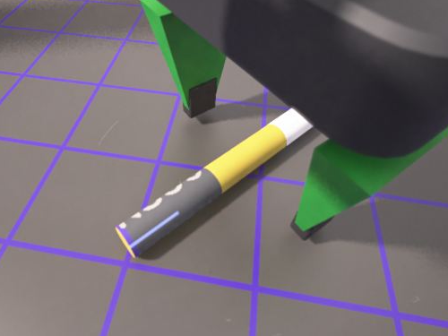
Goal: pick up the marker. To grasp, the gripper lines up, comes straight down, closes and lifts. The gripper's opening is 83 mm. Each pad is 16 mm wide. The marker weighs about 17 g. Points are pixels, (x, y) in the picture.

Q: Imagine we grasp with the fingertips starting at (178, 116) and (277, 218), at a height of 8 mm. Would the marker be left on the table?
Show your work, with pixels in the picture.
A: Way in: clear.
The fingers overlap it by 8 mm from their tips.
Width at the pads: 15 mm
Once gripped, the pads press on it head-on.
Weight: about 17 g
Center of mass: (238, 162), 7 mm horizontally from the middle of where it's gripped
The pads can hold that.
Answer: No.
